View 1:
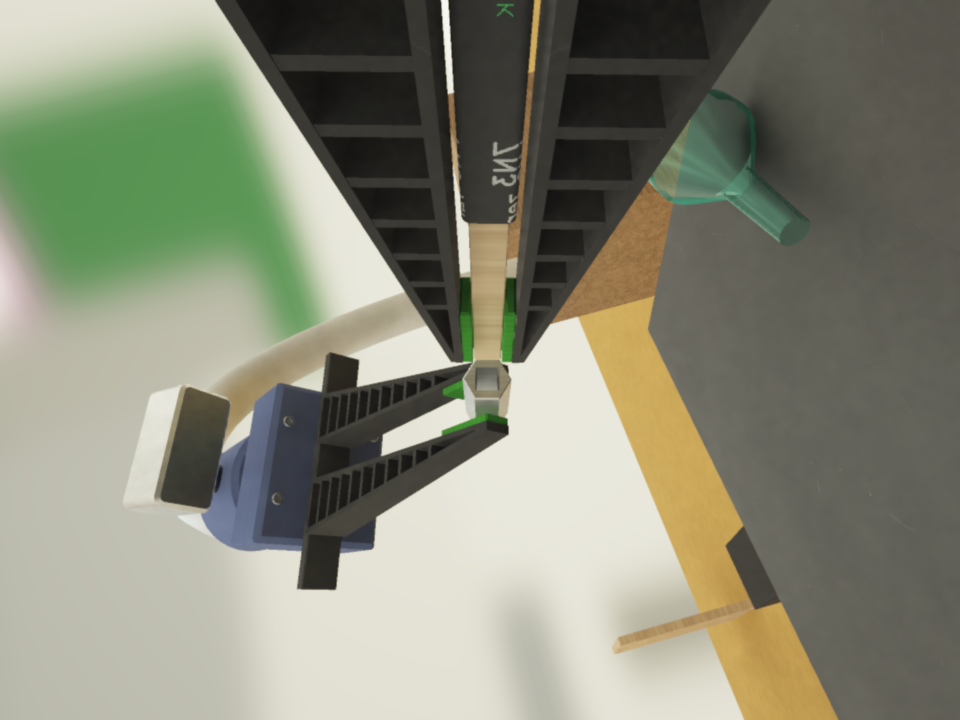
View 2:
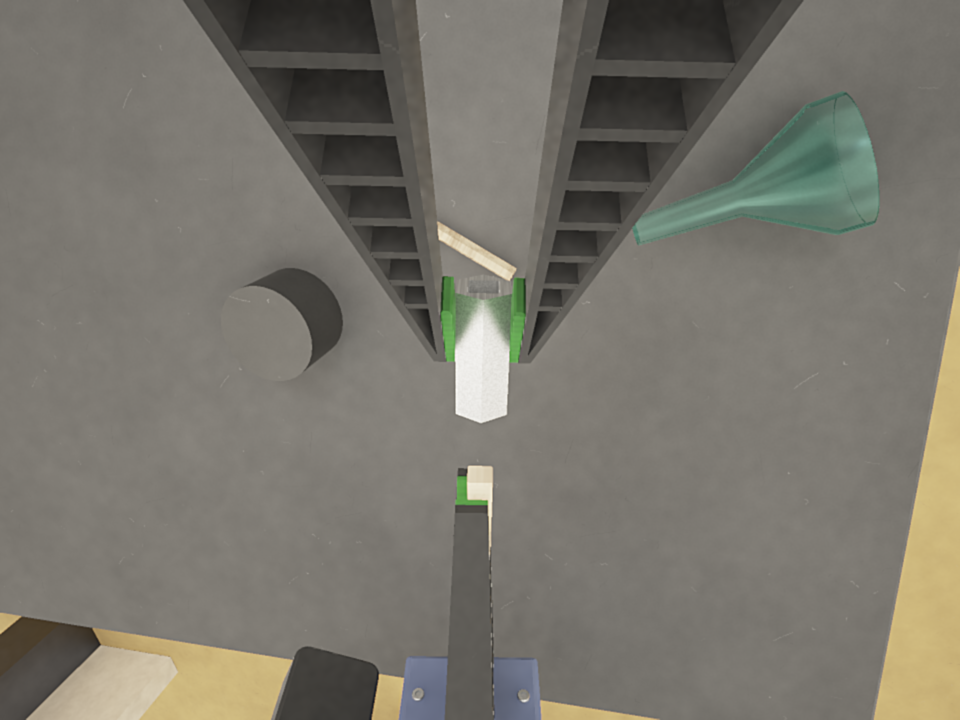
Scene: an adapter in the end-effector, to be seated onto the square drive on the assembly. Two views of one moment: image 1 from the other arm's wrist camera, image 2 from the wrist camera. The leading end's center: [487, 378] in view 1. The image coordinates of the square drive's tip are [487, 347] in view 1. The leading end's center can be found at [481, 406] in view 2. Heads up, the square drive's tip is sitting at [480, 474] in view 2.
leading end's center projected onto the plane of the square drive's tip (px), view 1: [487, 347]
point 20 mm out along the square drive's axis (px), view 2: [481, 411]
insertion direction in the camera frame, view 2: [-0.02, 0.86, 0.51]
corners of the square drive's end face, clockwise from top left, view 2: [468, 466], [492, 466], [492, 483], [467, 482]
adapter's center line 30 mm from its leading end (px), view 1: [486, 411]

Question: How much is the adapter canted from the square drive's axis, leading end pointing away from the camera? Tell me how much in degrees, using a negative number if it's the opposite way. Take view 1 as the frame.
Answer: 0
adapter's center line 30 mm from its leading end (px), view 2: [483, 291]
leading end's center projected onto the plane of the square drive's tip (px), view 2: [480, 474]
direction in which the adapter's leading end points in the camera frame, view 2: [-0.02, 0.86, 0.51]
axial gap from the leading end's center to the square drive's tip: 21.2 mm
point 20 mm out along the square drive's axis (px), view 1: [487, 377]

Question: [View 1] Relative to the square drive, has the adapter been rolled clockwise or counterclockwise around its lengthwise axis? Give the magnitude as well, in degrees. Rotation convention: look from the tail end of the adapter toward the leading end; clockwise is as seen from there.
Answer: 0°
